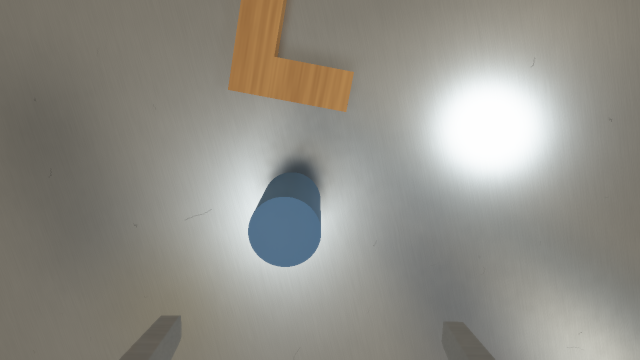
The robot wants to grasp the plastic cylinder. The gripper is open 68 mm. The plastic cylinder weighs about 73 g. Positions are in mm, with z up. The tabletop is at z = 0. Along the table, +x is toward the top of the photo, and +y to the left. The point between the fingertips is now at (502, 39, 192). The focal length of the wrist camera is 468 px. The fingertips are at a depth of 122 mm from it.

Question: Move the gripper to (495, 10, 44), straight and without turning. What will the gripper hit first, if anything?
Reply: The plastic cylinder

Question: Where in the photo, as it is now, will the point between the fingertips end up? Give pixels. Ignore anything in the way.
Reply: (365, 209)

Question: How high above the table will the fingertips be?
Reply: 44 mm

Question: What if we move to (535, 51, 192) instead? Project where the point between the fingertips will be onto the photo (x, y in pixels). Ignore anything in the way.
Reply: (264, 206)

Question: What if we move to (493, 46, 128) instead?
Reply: (296, 268)
